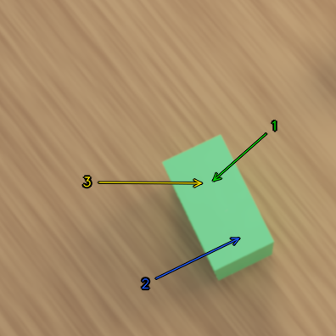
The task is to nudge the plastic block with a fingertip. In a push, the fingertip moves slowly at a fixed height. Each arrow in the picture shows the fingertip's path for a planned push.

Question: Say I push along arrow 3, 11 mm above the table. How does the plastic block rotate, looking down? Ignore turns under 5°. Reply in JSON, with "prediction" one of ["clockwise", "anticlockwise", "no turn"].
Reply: {"prediction": "clockwise"}

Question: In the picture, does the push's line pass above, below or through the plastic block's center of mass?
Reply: Above it

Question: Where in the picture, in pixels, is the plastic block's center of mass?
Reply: (219, 210)

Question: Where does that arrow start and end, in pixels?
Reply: From (98, 182) to (201, 183)
